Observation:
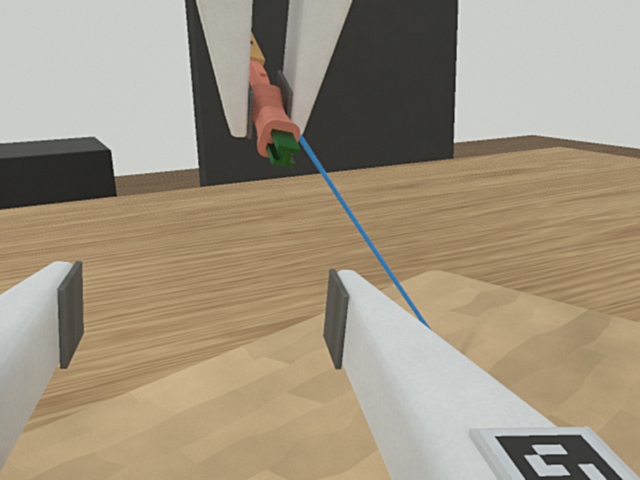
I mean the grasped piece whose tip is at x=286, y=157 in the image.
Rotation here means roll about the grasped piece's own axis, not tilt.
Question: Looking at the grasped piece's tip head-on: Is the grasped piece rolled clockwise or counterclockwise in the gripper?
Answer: Clockwise
